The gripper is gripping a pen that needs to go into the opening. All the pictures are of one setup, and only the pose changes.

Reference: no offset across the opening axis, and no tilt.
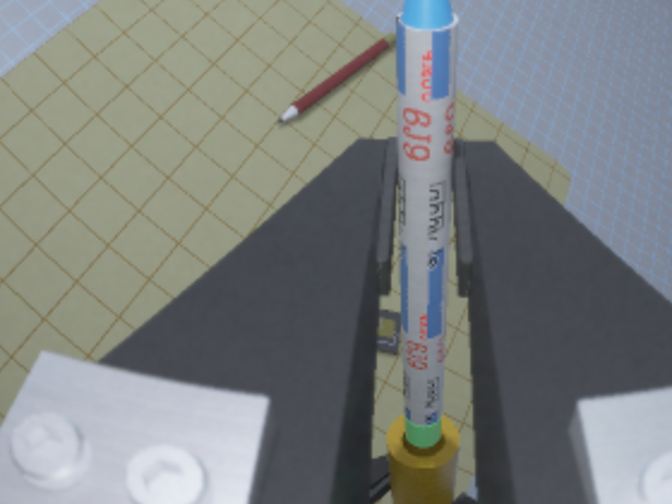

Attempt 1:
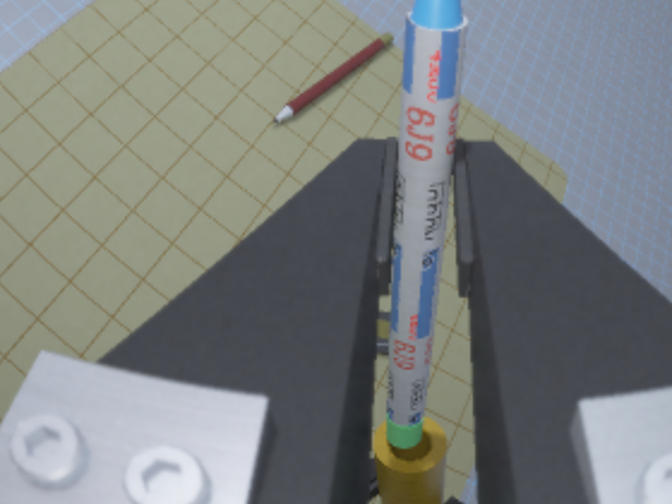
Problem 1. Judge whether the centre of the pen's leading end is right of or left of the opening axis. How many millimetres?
Left, 1.4 mm

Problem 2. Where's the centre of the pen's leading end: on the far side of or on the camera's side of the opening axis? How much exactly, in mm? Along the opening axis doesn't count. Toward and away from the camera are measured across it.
Far side, 1.3 mm

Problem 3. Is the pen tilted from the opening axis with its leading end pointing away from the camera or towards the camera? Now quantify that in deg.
0°
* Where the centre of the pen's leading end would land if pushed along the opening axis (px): [403, 438]
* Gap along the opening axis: 1.2 mm

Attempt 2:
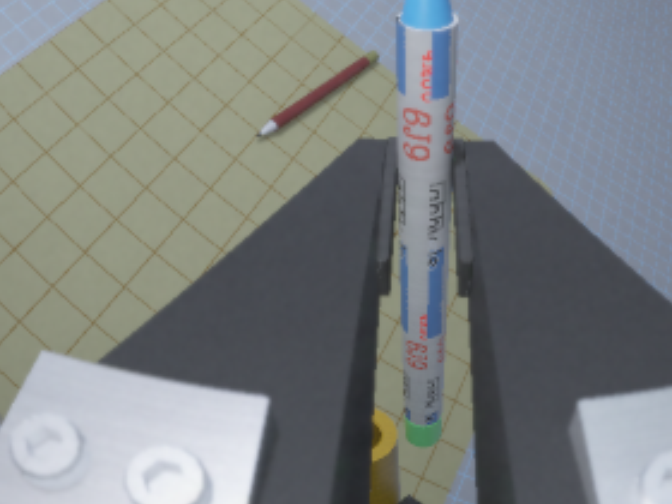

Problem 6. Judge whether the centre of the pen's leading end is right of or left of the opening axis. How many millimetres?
Right, 14.1 mm

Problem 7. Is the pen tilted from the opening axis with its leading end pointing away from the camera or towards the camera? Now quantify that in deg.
Away, 3°
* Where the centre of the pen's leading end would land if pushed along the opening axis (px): [423, 435]
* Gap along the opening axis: 0.3 mm

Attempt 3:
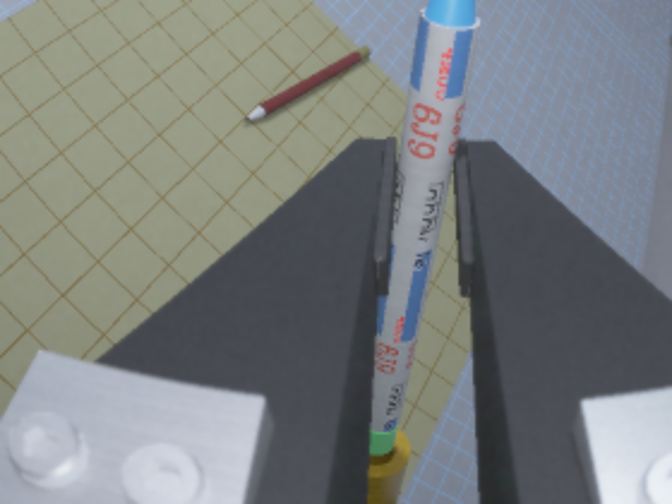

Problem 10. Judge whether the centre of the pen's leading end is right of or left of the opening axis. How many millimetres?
Right, 0.3 mm

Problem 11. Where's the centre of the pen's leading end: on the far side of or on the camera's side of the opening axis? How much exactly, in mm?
Camera's side, 0.1 mm

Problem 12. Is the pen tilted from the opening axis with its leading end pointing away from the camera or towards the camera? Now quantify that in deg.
0°
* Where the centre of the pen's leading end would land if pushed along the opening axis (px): [375, 447]
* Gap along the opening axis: 2.7 mm

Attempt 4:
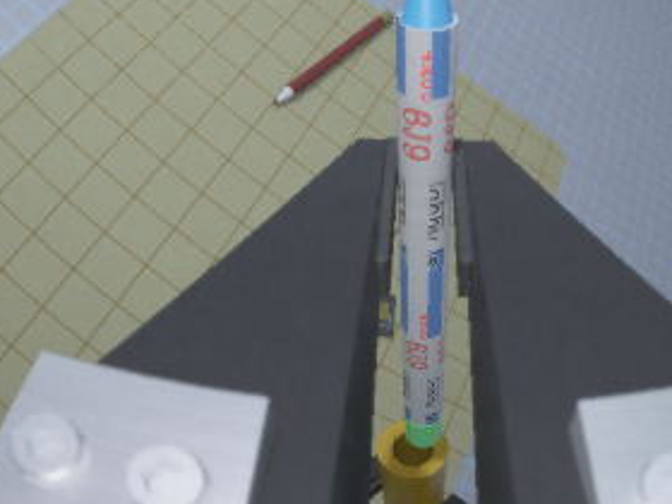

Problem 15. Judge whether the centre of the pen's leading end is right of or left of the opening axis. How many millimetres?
Right, 2.3 mm

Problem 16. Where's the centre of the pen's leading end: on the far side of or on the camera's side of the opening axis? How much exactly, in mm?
Far side, 0.7 mm

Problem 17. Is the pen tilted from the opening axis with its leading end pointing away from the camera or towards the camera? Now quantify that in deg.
Towards, 3°
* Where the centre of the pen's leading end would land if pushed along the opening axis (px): [423, 445]
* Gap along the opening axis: 6.4 mm
